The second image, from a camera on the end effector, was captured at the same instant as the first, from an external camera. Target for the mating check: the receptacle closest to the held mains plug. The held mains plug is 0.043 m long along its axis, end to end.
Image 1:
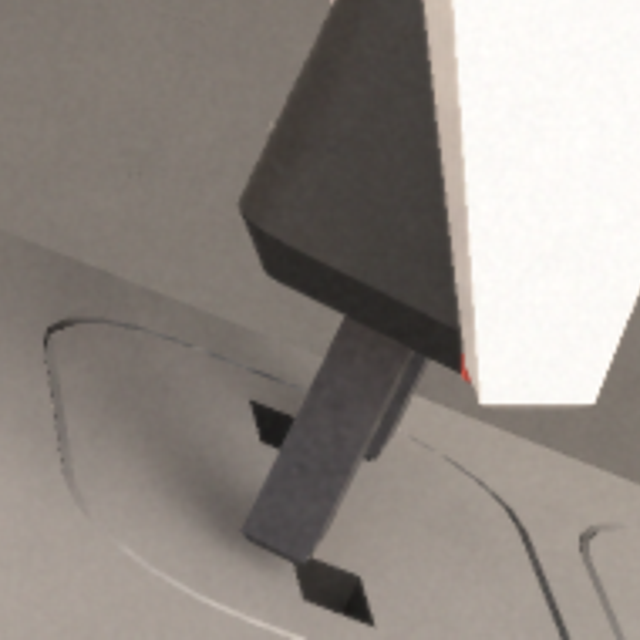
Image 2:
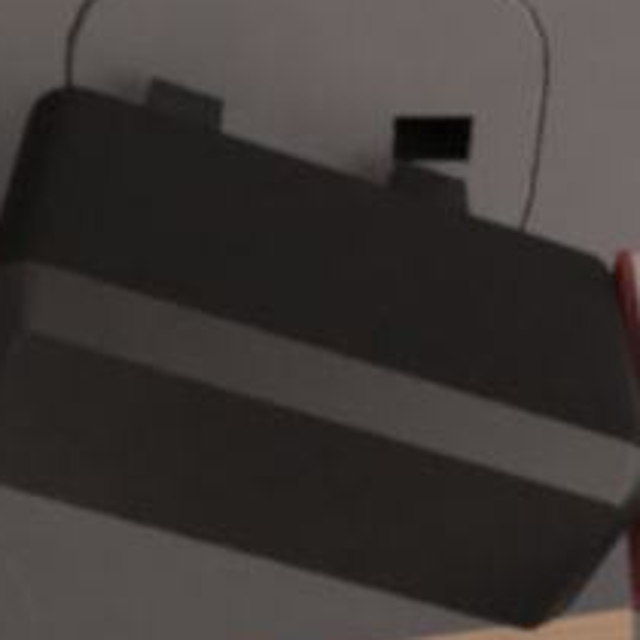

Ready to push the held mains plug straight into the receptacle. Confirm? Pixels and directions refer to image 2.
Not yet. Roll the held mains plug 20° counterclockwise, as seen from its rear end. Then push it straight in.
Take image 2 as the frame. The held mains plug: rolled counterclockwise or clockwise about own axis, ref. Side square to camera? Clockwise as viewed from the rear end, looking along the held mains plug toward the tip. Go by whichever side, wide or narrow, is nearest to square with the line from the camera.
clockwise
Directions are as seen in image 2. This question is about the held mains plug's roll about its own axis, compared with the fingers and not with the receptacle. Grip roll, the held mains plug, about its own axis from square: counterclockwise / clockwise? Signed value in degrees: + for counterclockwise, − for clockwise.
-20
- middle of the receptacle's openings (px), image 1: [309, 507]
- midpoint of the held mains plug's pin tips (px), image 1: [318, 486]
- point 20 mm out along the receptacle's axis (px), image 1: [459, 207]
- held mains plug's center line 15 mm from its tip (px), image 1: [428, 260]
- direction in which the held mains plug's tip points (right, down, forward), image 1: [-0.43, 0.89, 0.13]
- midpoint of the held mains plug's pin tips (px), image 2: [303, 145]
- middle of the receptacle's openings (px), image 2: [304, 136]
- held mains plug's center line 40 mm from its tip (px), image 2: [295, 459]
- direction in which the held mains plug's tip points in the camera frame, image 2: [0.04, -0.64, 0.77]
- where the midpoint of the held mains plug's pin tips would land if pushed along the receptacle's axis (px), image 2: [304, 137]
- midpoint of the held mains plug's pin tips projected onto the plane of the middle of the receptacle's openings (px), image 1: [308, 507]
